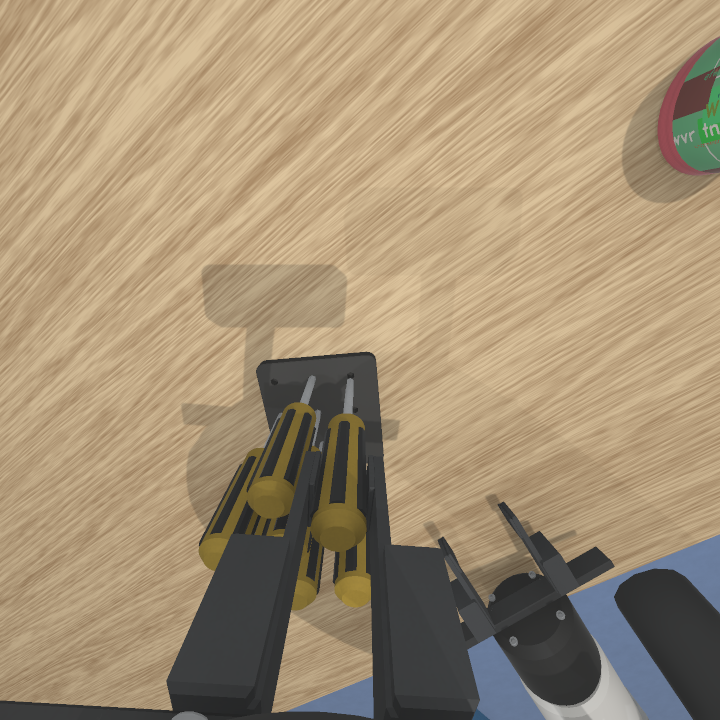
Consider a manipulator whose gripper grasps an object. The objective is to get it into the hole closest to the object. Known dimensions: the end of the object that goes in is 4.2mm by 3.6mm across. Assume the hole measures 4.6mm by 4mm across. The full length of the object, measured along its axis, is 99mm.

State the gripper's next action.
Twist the object 10° counterclockwise, as seen from its rear end. Then push it straight in.
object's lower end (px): (350, 381)
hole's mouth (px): (350, 375)
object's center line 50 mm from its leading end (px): (346, 433)
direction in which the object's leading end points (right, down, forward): [0.01, -0.37, 0.93]
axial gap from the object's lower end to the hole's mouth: 8 mm
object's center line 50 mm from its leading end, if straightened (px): (346, 433)
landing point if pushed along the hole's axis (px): (350, 375)
